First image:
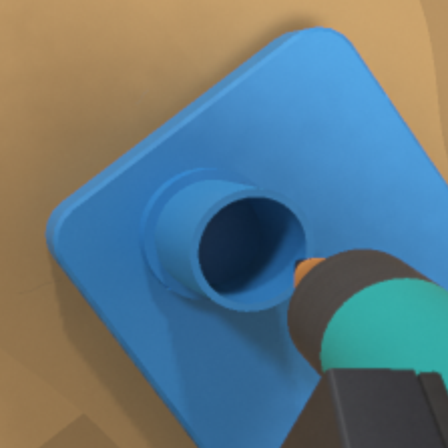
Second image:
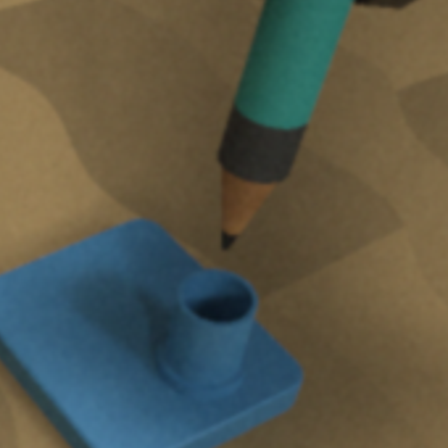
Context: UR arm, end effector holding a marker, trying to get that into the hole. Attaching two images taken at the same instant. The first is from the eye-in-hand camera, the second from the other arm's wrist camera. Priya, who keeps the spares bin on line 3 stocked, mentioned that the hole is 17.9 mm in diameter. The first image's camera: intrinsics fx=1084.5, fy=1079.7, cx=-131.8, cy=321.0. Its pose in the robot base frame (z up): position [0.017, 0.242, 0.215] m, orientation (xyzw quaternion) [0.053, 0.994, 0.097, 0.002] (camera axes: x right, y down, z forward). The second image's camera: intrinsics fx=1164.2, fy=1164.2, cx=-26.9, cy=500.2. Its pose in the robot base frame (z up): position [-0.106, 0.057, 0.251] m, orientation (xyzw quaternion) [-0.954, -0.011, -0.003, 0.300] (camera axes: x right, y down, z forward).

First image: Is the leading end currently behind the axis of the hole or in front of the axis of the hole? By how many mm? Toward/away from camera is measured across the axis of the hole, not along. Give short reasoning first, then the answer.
The first image: leading end at [300, 264], hole at [252, 250]
The second image: leading end at [224, 248], hole at [217, 297]
Let g be the gap along the axis, d the offset away from the first image's camera, and s the offset downward in the first image
s ≈ -0.5 mm
In the first image it looks 7.1 mm out along the axis: 0.36 g + 0.93 d = 7.1
In the second image it looks 11.7 mm out along the axis: 0.72 g + 0.12 d + 0.68 s = 11.7
Solving: g = 16.5 mm, d = 1.2 mm
=> 1.2 mm behind
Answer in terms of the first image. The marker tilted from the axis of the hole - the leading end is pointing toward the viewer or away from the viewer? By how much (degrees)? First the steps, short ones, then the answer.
Leading end at [300, 264]
30 mm back along its center line: [371, 326]
If it were straight, that would be at [396, 298]
The difference has a component of 10.2 px toward the viewer
At about 7.8 px/mm, that's 10.2 / 7.8 = 1.3 mm
Its tail end leans asin(1.3 / 30) = 2° that way, so its leading end points away from the viewer
=> 2 degrees away
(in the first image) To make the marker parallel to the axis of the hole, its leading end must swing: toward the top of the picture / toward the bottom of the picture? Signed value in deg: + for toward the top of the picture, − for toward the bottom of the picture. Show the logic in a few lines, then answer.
Leading end at [300, 264]
30 mm back along its center line: [371, 326]
If it were straight, that would be at [396, 298]
The difference has a component of 34.9 px toward the bottom of the picture
At about 8.19 px/mm, that's 34.9 / 8.19 = 4.3 mm
Its tail end leans asin(4.3 / 30) = 8° that way, so its leading end points toward the top of the picture
=> -8
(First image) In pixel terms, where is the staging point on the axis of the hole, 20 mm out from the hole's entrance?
[300, 268]
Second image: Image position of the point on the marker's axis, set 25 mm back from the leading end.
[254, 159]
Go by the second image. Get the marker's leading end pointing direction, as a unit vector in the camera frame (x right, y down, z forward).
[-0.11, 0.65, 0.75]
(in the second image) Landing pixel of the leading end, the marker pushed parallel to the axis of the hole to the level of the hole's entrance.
[212, 297]
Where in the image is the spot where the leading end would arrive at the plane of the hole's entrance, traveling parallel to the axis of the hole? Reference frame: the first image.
[260, 250]
